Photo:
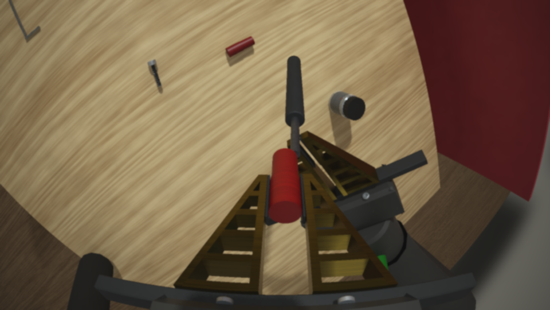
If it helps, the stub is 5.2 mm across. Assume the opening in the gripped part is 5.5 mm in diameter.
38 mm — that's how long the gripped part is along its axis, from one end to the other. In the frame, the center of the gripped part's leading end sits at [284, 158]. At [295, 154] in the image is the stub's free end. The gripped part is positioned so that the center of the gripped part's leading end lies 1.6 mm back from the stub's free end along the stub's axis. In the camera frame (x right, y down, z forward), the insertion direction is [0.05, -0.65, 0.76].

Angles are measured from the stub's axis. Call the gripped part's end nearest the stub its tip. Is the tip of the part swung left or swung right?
It's swung left.

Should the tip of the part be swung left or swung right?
It should be swung right.

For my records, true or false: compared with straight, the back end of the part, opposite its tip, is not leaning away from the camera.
True

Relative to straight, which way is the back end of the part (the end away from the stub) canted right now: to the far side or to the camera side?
Camera side

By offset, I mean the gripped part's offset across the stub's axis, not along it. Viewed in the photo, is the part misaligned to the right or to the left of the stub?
Left

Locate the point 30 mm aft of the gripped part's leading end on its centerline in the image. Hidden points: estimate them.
[285, 198]

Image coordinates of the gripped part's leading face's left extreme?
[272, 158]

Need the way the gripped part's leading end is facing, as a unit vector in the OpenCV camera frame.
[0.02, -0.58, 0.81]

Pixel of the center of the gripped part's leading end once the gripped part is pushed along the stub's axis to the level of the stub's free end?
[284, 156]
